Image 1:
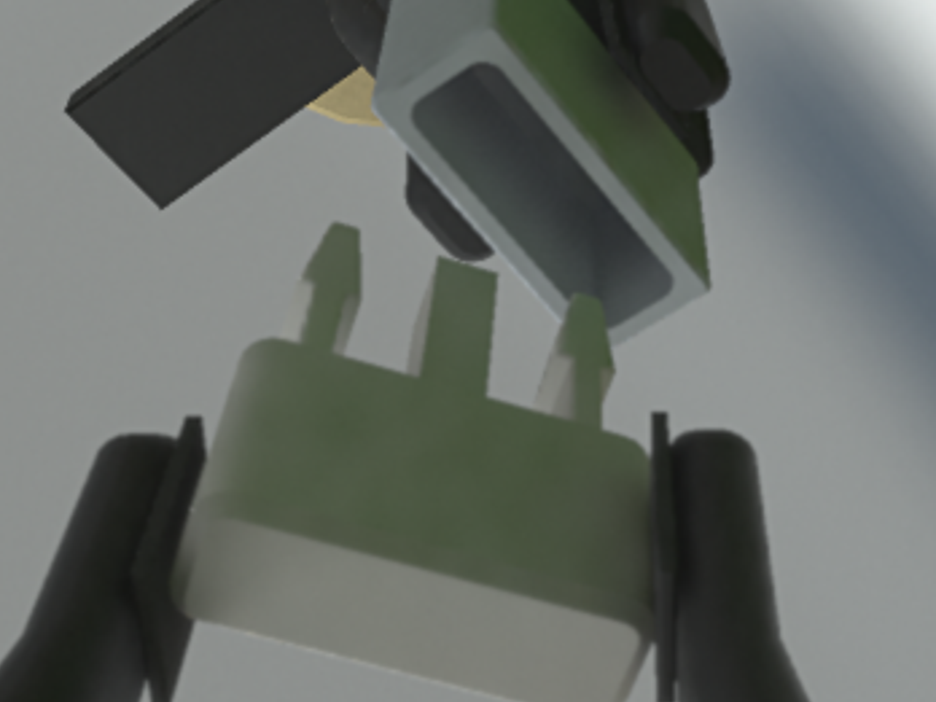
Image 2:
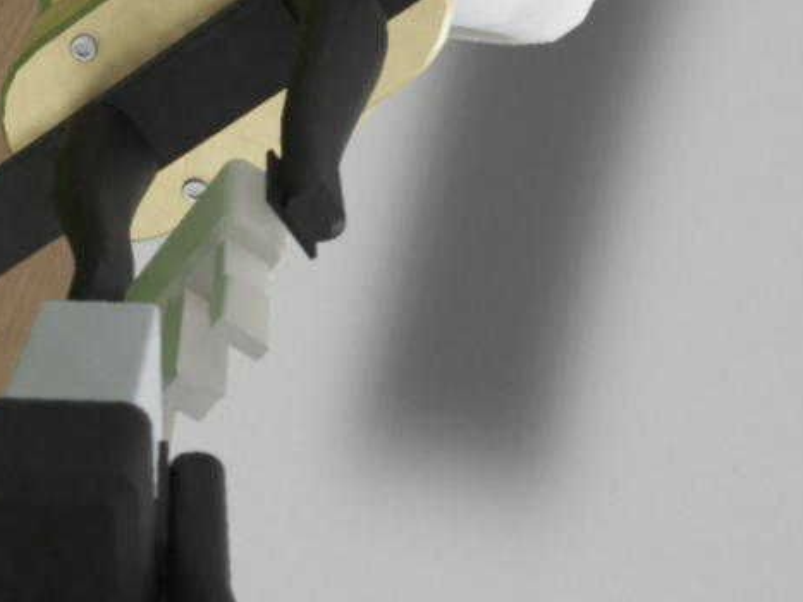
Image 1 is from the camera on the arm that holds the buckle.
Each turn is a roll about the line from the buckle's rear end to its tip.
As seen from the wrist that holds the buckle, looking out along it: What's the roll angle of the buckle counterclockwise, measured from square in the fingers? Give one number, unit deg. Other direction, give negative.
-19
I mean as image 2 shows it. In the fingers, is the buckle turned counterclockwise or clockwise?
counterclockwise
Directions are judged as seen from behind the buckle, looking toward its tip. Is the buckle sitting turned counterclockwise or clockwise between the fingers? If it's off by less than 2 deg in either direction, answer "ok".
clockwise
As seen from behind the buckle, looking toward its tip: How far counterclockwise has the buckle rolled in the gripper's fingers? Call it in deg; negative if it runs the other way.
-19
